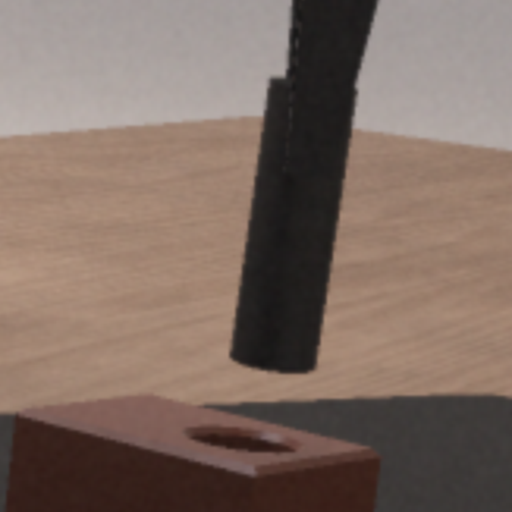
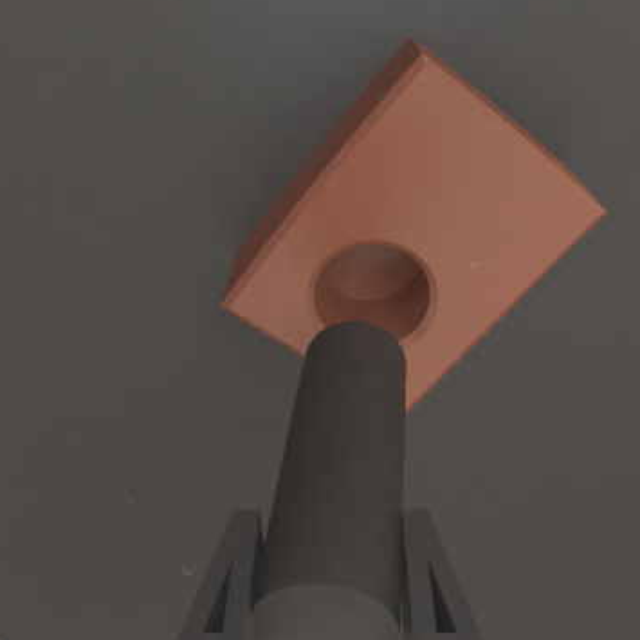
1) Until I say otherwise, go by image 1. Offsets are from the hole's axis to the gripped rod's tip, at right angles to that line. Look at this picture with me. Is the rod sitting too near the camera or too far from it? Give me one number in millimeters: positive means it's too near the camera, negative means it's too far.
+3.1 mm

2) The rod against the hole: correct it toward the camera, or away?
away

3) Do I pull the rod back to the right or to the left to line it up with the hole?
left

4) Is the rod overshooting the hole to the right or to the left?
right

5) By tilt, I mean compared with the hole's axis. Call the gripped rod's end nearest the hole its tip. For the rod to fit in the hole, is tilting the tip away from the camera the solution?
No

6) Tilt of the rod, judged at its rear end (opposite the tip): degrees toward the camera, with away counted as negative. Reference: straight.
4°

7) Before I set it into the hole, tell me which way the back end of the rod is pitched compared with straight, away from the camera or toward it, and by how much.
Toward the camera by 4°
